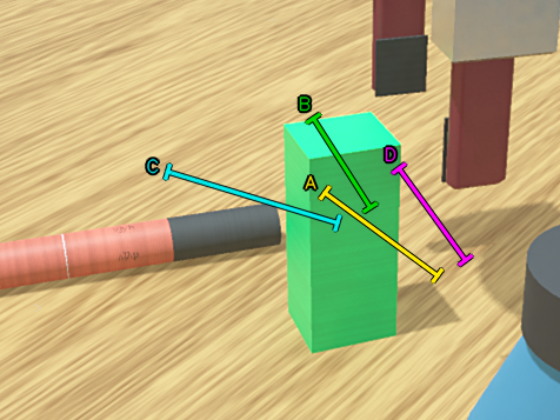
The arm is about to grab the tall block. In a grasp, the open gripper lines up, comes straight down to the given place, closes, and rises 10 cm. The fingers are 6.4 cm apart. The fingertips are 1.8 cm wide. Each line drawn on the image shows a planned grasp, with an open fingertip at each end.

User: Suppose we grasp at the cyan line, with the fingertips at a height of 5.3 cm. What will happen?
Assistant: A finger catches its edge, and pushes it aside.
